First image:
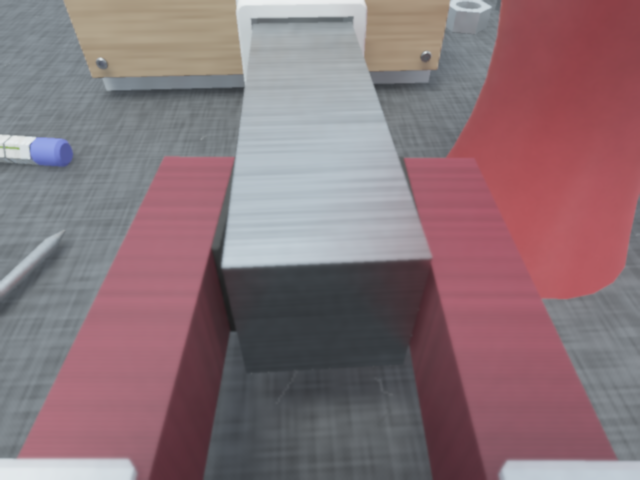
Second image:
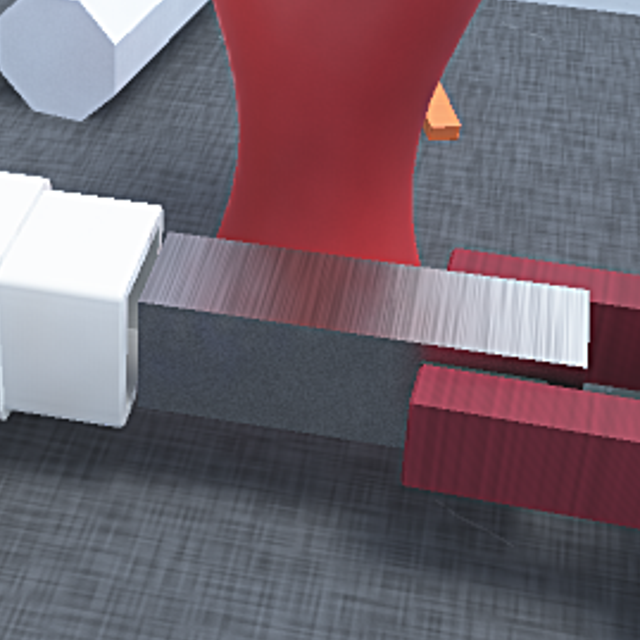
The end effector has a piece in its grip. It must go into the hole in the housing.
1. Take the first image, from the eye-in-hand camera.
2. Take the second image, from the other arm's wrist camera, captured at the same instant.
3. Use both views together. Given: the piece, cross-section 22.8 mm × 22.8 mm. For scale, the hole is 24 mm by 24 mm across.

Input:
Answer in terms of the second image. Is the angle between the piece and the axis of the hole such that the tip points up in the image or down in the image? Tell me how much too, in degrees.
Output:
0°

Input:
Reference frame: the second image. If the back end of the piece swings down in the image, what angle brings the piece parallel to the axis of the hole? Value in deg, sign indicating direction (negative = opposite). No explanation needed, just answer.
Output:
0

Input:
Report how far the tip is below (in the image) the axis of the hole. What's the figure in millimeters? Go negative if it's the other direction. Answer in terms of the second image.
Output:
0
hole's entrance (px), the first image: [303, 68]
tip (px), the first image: [303, 71]
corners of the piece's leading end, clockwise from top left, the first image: [252, 23], [351, 22], [347, 112], [261, 114]
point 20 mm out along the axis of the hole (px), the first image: [307, 106]
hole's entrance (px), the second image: [142, 316]
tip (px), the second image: [153, 318]
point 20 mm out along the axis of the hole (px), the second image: [252, 333]
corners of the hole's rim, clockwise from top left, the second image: [159, 225], [156, 332], [126, 408], [127, 298]
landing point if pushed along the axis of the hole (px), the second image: [142, 316]
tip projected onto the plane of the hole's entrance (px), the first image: [303, 68]

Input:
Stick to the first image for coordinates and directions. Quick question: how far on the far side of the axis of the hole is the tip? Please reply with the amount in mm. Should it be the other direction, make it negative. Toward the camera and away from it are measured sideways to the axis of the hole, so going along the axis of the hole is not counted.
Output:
0

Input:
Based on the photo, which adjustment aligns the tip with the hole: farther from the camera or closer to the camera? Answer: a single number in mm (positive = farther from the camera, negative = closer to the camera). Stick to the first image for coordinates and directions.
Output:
0
